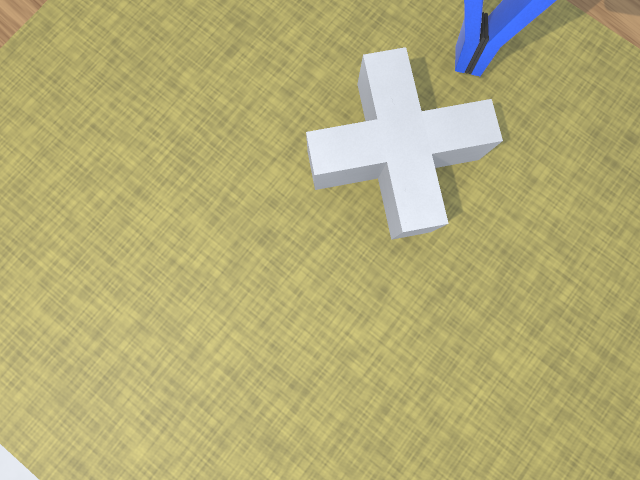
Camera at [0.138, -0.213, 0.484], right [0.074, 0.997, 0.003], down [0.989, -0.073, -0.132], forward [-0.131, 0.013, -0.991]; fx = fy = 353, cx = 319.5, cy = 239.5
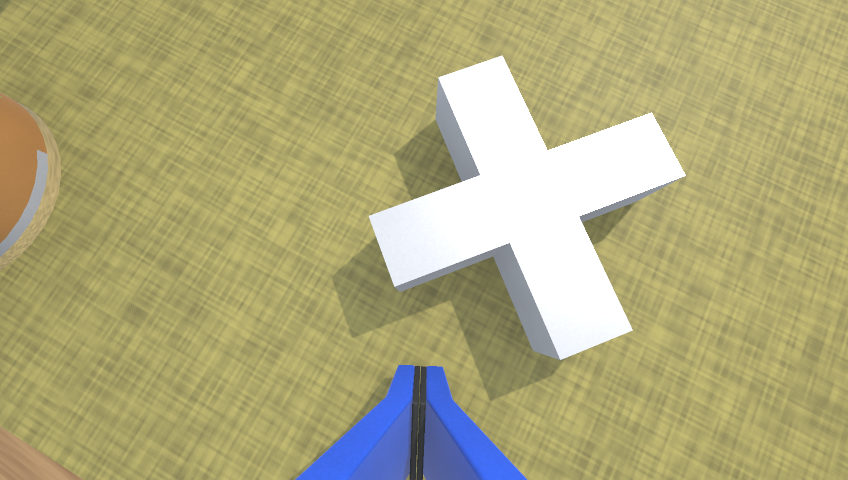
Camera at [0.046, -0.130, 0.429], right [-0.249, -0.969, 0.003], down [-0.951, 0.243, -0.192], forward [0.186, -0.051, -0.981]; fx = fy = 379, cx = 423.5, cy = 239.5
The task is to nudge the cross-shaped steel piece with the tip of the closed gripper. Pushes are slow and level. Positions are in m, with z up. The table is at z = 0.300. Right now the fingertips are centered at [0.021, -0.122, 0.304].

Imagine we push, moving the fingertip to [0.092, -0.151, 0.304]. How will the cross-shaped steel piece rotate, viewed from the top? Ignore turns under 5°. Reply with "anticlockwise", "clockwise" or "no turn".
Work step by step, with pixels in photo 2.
The push goes from [419, 400] to [447, 170].
In photo 2, it goes mostly up.
The center of mass is at [518, 207]. Projected to the push's height, it's at [512, 214].
The push's line passes left of the center of mass.
Pushing up, left of the center of mass, turns it clockwise.
Answer: clockwise
